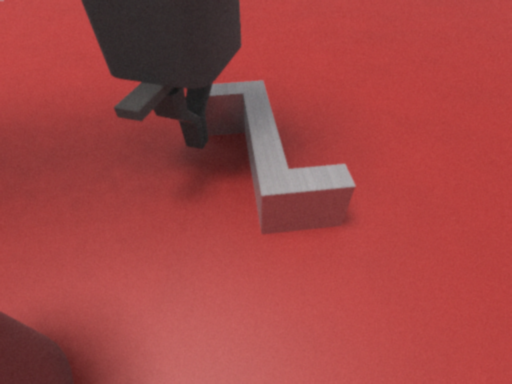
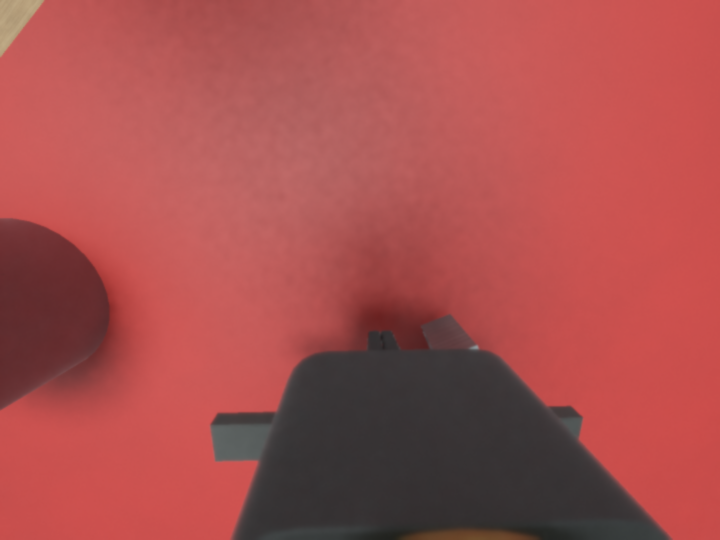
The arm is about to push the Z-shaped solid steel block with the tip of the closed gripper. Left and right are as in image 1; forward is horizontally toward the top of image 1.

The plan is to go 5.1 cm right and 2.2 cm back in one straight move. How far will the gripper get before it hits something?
About 2.9 cm
